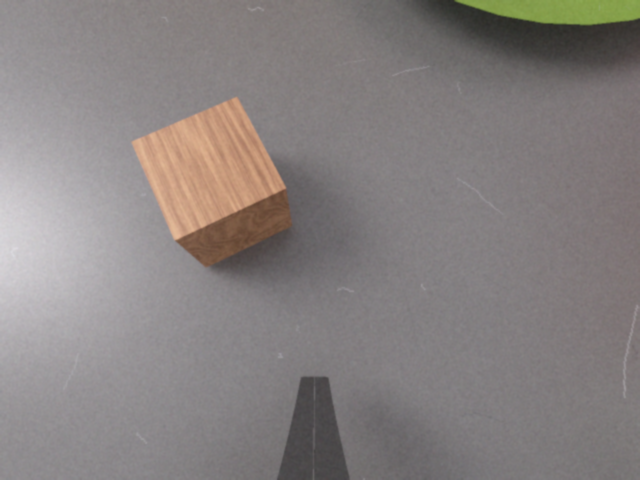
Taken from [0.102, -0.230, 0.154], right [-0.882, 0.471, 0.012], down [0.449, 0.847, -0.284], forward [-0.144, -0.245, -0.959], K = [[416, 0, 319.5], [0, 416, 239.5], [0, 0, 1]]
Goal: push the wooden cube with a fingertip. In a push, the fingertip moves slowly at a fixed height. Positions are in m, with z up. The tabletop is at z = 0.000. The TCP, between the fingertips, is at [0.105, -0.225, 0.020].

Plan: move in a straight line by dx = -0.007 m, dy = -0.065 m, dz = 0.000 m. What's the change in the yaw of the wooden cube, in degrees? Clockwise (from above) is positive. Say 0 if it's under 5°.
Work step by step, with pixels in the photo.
The push goes from [314, 382] to [243, 198].
In the photo, it goes mostly up.
The center of mass is at [220, 188].
The push's line passes right of the center of mass.
Pushing up, right of the center of mass, turns it counterclockwise.
Answer: -7
